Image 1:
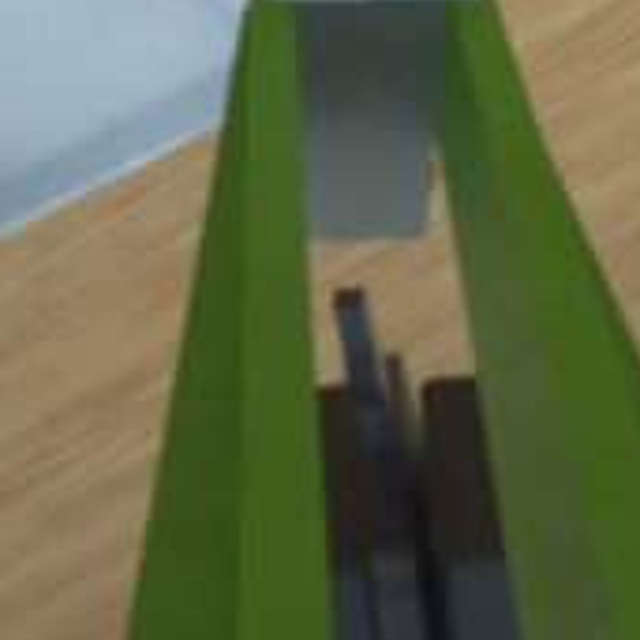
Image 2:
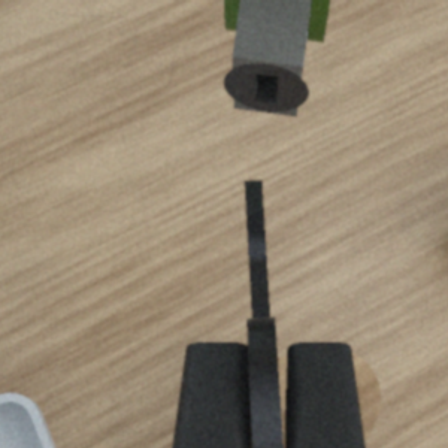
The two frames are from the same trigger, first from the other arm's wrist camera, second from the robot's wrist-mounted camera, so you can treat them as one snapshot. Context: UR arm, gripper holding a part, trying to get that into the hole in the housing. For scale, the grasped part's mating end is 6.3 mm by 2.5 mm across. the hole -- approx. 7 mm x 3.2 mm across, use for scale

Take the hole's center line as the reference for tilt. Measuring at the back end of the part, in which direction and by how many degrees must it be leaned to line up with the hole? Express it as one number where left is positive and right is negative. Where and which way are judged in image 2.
+11°
